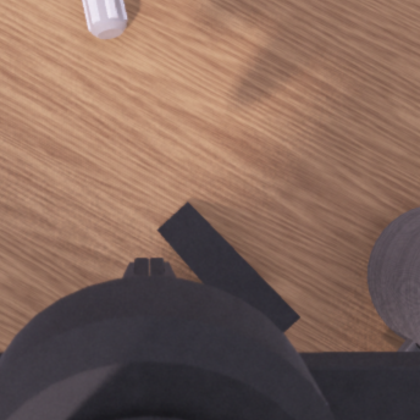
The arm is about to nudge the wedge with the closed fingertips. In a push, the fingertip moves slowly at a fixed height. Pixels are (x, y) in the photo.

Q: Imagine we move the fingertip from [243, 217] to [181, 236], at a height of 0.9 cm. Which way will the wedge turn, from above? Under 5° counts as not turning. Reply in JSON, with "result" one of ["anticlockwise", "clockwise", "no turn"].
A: {"result": "anticlockwise"}
